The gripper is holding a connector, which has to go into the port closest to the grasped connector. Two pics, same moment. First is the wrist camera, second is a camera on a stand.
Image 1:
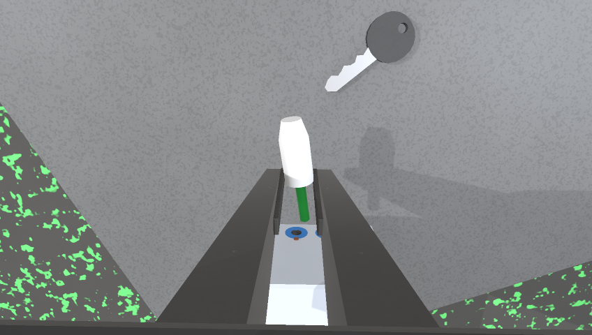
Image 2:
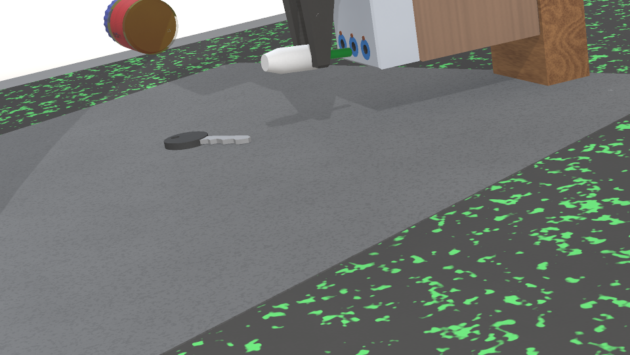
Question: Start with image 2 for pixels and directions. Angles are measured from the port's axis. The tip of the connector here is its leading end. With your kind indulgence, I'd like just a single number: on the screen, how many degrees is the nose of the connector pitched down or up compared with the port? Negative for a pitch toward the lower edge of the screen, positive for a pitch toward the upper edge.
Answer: -4.4°
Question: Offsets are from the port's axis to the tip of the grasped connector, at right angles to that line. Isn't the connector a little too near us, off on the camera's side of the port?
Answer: No
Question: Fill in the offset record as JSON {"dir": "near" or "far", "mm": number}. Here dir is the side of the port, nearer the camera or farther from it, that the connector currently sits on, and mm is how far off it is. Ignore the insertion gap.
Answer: {"dir": "far", "mm": 3.5}
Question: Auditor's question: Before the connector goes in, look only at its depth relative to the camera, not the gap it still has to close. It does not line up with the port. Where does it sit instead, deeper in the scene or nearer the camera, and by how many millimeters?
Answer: Deeper in the scene, 3.5 mm
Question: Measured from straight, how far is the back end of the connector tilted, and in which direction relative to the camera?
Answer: 8.8°, toward the camera
